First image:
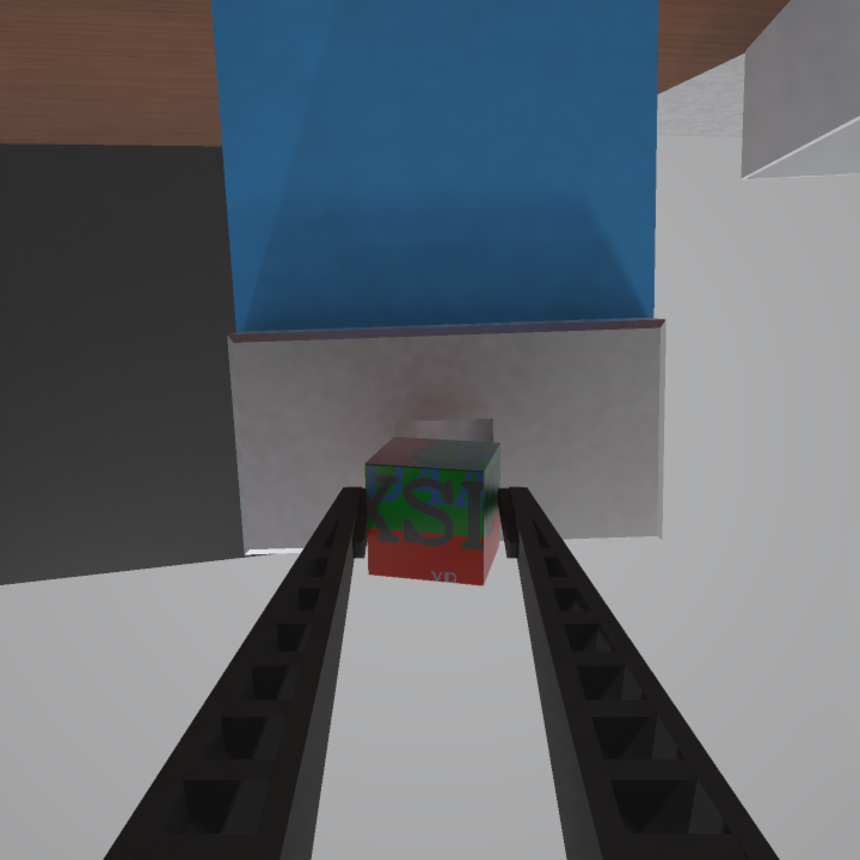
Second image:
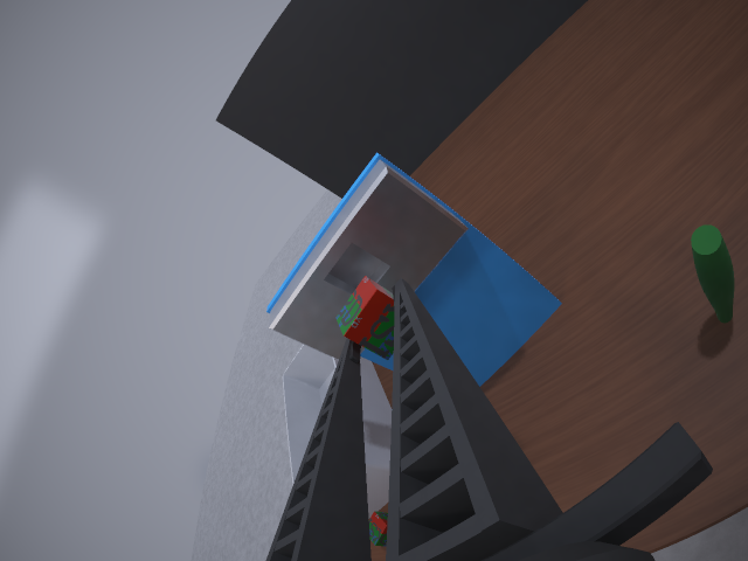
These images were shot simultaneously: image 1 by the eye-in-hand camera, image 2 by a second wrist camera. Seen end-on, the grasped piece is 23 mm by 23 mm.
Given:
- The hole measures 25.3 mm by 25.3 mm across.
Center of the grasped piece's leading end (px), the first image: (446, 491)
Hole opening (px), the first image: (444, 469)
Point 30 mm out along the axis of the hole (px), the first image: (447, 499)
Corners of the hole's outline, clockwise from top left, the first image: (392, 421), (493, 418), (495, 515), (396, 518)
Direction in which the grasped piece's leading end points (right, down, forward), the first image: [0.24, -0.25, 0.94]
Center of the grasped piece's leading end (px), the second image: (370, 309)
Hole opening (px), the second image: (357, 273)
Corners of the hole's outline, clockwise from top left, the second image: (351, 242), (390, 266), (362, 301), (323, 280)
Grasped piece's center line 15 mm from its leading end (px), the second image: (379, 321)
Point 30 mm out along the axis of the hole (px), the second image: (365, 305)
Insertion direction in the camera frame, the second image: [-0.17, -0.50, 0.85]
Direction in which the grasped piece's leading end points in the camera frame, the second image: [-0.25, -0.27, 0.93]
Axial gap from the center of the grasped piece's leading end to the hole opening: 31.5 mm
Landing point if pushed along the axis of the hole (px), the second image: (360, 275)
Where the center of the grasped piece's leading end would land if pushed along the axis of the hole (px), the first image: (444, 460)
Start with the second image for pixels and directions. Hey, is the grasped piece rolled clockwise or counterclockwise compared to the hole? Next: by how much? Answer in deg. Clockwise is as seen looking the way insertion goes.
Clockwise, 2 degrees
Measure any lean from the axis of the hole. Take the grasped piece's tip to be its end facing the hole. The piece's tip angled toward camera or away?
away
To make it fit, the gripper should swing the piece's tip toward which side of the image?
Right
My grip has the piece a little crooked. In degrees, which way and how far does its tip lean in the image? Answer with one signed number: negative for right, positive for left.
8°
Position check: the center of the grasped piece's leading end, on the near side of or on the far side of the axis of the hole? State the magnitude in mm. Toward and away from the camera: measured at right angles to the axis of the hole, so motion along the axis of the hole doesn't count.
Far side, 1.8 mm
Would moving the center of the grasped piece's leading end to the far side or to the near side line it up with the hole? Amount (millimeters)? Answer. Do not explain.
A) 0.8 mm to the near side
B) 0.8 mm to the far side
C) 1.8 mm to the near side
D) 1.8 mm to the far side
C
